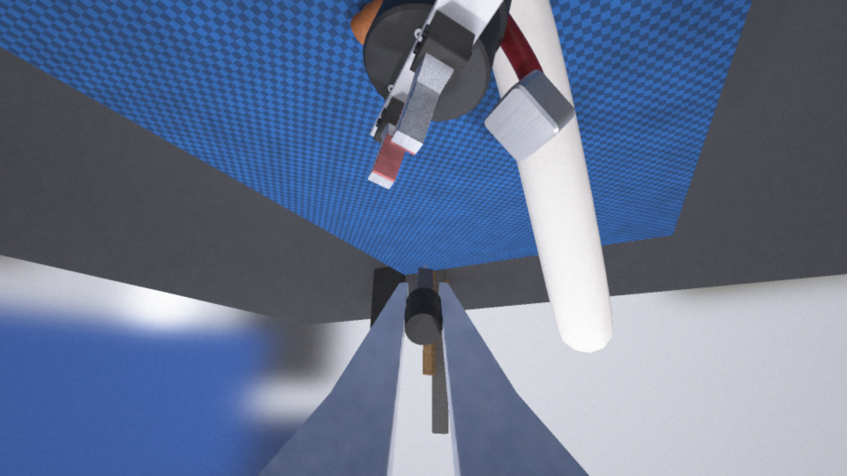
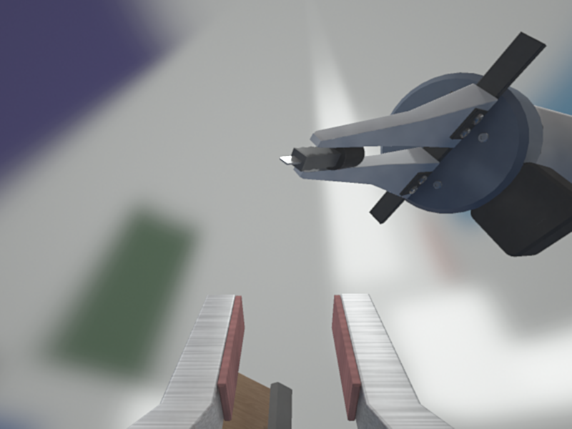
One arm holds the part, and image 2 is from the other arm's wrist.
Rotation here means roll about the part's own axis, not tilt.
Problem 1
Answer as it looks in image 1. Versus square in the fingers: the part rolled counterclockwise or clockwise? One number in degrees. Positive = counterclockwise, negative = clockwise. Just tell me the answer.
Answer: -9
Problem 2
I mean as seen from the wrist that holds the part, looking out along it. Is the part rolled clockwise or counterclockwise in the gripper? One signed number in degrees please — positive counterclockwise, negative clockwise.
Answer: -9
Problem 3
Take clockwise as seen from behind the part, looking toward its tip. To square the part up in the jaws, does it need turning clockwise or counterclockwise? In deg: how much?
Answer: 9 degrees counterclockwise
